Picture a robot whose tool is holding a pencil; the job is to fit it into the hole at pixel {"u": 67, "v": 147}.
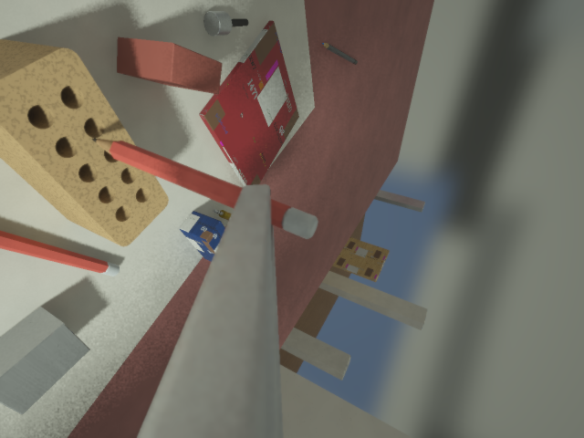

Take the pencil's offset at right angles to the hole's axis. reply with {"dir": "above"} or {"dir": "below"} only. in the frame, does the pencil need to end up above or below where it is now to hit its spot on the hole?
{"dir": "below"}
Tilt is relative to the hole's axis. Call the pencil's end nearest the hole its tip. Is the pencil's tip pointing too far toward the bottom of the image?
No
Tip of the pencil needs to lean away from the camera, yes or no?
Yes
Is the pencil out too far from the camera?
Yes
